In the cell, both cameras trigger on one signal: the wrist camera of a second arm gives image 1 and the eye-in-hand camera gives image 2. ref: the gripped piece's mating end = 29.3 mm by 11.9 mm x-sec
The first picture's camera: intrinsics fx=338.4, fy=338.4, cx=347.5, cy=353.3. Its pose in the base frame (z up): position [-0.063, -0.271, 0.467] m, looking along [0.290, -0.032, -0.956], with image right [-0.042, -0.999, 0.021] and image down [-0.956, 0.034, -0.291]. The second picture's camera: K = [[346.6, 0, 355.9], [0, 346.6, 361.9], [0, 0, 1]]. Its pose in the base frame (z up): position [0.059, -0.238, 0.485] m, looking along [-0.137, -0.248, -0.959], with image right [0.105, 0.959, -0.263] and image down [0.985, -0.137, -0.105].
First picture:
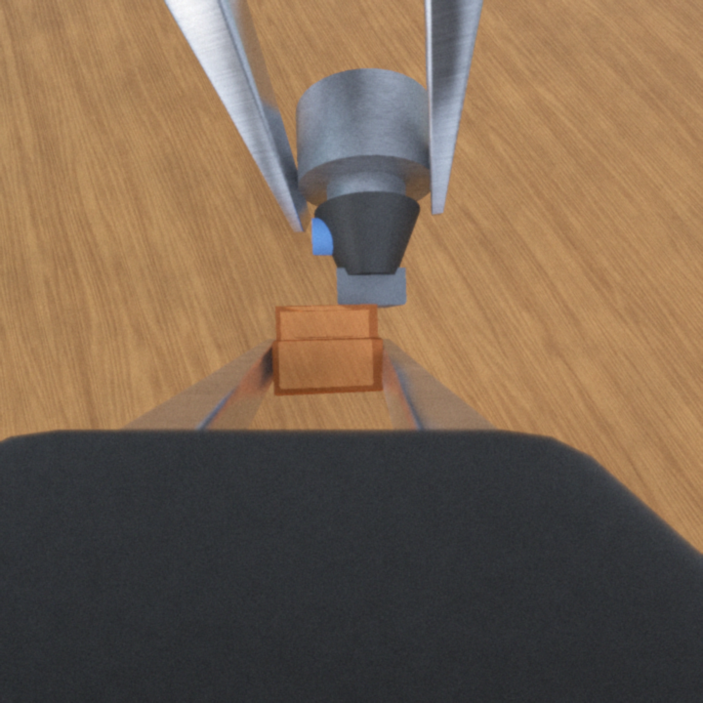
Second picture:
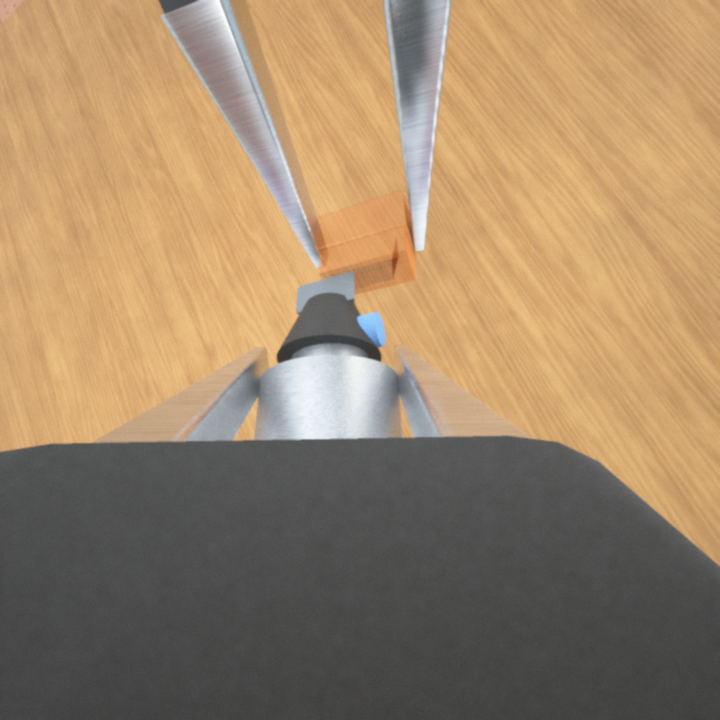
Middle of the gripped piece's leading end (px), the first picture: (369, 306)
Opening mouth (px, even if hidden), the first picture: (325, 308)
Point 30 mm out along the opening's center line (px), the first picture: (323, 237)
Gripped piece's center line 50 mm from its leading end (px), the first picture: (366, 190)
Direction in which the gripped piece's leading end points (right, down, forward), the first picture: [0.03, 1.00, 0.02]
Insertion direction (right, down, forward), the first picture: [0.03, 1.00, 0.02]
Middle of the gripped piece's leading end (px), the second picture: (330, 285)
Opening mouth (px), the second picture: (368, 276)
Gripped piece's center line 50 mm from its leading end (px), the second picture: (329, 382)
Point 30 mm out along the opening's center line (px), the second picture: (370, 332)
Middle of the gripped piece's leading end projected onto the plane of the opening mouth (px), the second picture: (330, 285)
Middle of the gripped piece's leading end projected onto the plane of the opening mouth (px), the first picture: (369, 307)
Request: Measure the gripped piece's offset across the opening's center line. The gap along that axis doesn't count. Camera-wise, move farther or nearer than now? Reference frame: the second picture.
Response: Nearer
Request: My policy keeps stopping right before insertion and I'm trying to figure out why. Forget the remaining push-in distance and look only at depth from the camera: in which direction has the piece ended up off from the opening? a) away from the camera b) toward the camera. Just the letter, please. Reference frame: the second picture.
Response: a
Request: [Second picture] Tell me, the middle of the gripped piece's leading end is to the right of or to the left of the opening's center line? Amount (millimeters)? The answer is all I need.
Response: Left, 18 mm
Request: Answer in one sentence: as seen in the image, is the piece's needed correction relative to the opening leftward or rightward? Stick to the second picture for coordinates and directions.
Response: Its needed correction is rightward.
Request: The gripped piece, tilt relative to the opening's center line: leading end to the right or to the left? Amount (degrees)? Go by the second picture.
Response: 0°
